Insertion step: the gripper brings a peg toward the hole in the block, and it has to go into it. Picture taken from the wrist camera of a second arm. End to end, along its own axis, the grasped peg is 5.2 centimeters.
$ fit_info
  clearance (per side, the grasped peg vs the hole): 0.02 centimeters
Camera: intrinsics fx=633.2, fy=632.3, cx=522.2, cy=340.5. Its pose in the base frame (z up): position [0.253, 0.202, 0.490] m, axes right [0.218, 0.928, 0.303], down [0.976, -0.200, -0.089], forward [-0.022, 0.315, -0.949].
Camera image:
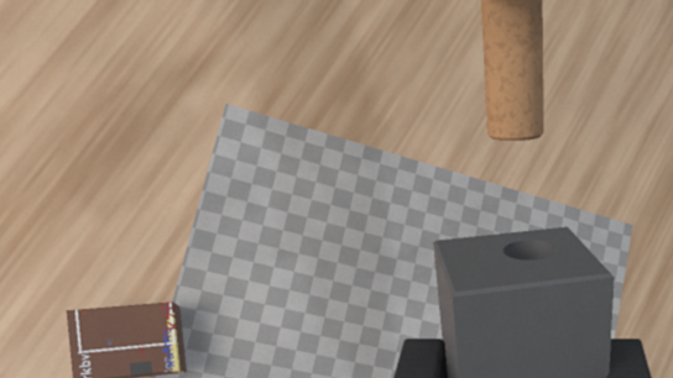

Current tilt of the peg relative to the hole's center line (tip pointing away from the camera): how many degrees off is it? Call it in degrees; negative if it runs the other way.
-4
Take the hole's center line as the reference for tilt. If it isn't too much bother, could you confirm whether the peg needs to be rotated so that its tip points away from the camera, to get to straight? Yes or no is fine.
Yes
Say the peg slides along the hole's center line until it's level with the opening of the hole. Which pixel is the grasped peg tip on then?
[518, 247]
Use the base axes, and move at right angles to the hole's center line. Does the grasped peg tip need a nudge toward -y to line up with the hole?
No
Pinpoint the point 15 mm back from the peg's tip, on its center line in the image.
[513, 47]
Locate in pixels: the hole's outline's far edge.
[529, 240]
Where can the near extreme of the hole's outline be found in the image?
[530, 260]
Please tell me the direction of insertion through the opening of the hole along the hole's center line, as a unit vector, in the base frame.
[0.84, 0.00, -0.54]
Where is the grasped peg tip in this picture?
[515, 137]
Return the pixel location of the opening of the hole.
[529, 249]
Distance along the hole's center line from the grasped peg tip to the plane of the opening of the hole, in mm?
22 mm
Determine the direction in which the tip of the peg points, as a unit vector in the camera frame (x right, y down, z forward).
[0.03, 0.90, 0.44]
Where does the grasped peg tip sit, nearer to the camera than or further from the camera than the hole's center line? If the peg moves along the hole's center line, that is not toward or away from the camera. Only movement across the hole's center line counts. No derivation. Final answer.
Further
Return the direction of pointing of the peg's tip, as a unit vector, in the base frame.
[0.87, -0.02, -0.49]
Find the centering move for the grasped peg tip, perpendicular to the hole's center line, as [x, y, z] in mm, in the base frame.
[1.2, 1.5, 1.9]
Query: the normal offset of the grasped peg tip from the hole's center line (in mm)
3 mm
